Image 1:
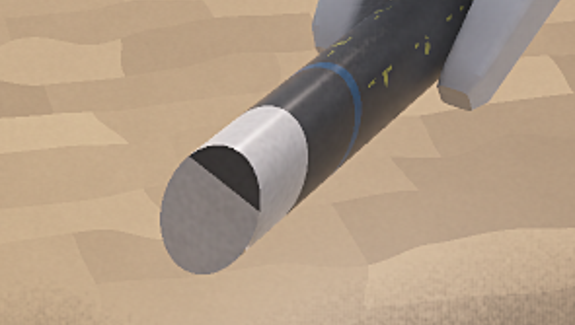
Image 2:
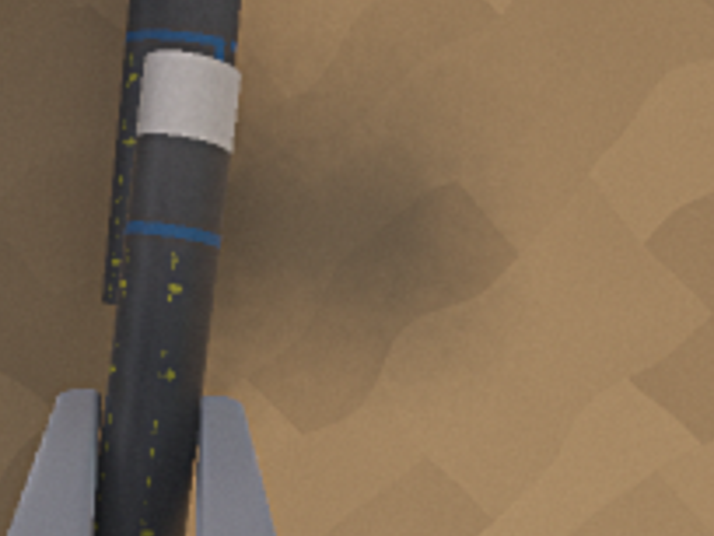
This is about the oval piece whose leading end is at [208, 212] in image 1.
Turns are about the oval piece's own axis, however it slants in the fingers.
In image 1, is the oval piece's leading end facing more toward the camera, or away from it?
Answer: toward

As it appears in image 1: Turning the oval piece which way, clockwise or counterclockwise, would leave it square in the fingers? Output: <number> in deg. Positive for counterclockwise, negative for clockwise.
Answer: 18

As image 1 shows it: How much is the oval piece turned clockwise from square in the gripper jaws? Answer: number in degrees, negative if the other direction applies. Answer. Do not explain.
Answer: 18

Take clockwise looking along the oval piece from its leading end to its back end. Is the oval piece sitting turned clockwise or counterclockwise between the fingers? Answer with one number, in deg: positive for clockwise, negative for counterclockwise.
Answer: 18
